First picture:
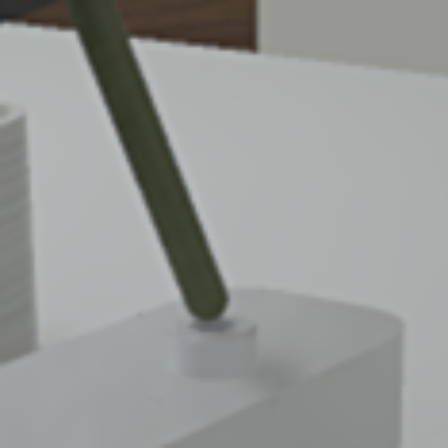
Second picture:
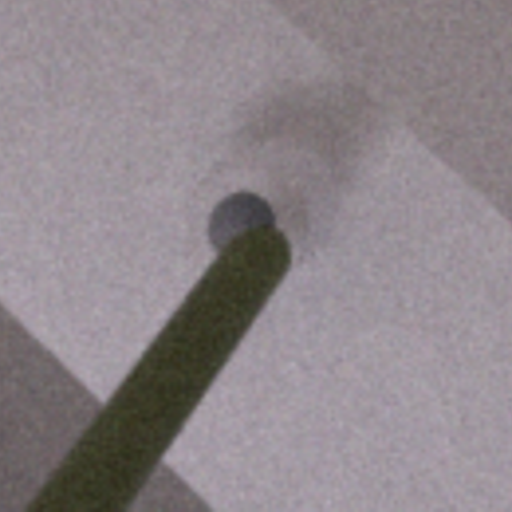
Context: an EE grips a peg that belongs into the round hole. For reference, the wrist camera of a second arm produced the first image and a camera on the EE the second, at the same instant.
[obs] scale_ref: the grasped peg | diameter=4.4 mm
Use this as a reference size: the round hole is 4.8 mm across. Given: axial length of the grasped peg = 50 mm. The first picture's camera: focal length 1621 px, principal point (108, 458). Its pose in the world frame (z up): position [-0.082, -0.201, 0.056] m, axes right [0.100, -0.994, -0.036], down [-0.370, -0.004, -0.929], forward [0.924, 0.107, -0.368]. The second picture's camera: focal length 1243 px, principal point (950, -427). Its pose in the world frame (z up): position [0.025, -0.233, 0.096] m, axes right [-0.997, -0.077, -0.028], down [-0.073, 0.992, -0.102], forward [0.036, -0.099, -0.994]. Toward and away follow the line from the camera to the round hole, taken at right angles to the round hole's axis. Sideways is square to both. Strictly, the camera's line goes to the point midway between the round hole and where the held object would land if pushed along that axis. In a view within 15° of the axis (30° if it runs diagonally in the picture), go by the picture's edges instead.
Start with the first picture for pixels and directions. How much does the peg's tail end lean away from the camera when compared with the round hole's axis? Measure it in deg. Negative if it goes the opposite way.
-1

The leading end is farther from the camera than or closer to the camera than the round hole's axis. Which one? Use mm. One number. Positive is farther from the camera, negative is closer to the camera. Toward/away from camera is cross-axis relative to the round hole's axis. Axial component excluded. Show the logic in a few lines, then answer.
The first picture: leading end at (214, 319), round hole at (213, 325)
The second picture: leading end at (271, 237), round hole at (241, 227)
Let g be the gap along the axis, d the offset away from the first picture's camera, and s the offset to the right in the first picture
s ≈ 0.1 mm
In the first picture it looks 0.6 mm out along the axis: 0.96 g + 0.29 d = 0.6
In the second picture it looks 1.7 mm across the axis (down is positive): -0.6 d - 0.8 s = 1.7
Solving: g = 1.5 mm, d = -3.0 mm
Answer: -3.0

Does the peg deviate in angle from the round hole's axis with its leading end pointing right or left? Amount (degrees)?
right, 20 deg

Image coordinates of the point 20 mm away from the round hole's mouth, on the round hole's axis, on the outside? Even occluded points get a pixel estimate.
(210, 122)

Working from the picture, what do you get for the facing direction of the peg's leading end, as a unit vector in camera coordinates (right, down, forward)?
[0.38, 0.86, 0.34]

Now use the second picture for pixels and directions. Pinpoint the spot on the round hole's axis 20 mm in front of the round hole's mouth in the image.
(14, 389)

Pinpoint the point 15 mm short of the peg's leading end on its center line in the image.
(123, 444)

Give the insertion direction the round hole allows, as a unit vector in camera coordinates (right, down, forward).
[0.03, 0.10, 0.99]

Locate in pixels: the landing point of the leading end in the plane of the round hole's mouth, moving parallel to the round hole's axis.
(284, 228)

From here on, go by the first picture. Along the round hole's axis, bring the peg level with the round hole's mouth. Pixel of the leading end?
(214, 334)
